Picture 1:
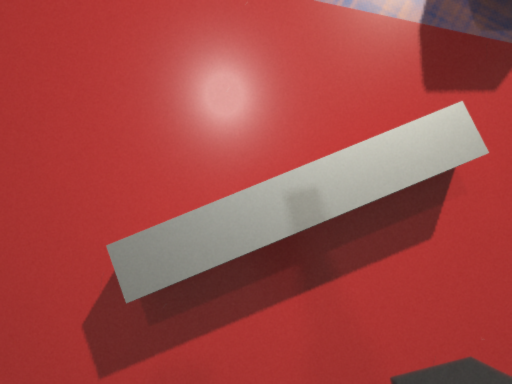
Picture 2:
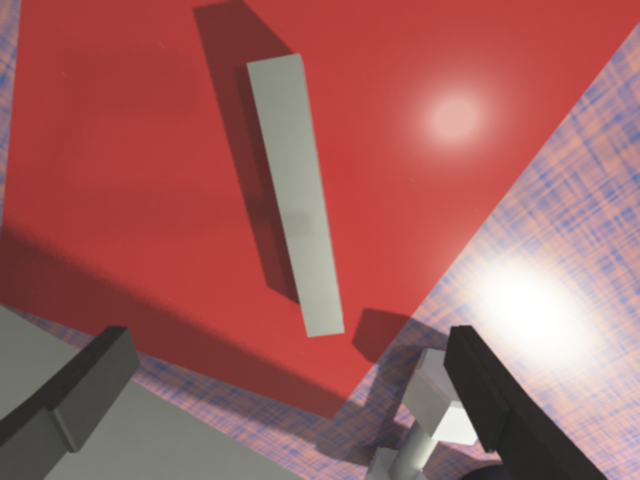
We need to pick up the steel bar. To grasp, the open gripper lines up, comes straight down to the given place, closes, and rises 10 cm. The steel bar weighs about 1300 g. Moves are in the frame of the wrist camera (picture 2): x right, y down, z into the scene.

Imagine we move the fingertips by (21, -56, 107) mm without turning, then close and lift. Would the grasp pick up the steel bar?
Yes.

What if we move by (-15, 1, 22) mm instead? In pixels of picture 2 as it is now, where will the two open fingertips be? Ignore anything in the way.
(130, 327) and (381, 326)

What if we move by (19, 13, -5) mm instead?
(192, 396) and (520, 396)

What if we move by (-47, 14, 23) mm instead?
(47, 361) and (296, 361)

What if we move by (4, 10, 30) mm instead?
(191, 343) and (425, 342)

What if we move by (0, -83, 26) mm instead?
(176, 112) and (418, 110)

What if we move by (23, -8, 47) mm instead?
(248, 292) and (453, 291)

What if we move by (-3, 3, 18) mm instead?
(156, 336) and (416, 335)
